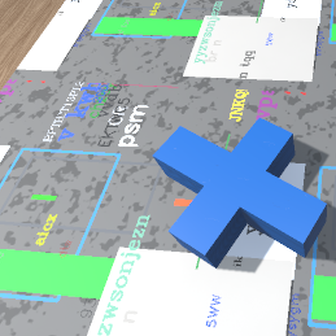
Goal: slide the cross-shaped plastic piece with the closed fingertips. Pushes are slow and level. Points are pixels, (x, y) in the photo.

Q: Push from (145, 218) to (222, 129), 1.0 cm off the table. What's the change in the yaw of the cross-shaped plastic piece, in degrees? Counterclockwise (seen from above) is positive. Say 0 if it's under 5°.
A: -46
